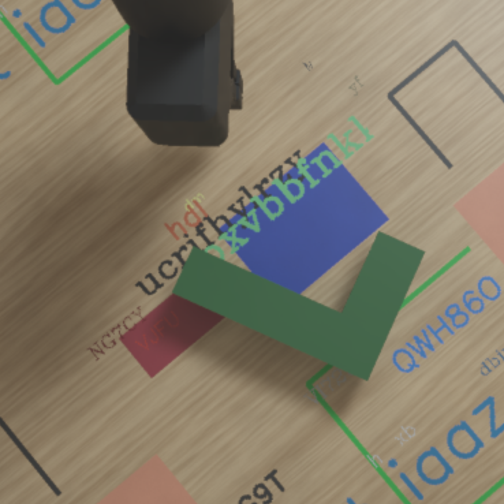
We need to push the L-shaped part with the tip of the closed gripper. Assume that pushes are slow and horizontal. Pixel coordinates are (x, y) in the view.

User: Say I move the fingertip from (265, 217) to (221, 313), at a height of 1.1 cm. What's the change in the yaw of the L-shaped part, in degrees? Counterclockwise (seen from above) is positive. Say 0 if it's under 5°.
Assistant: 27
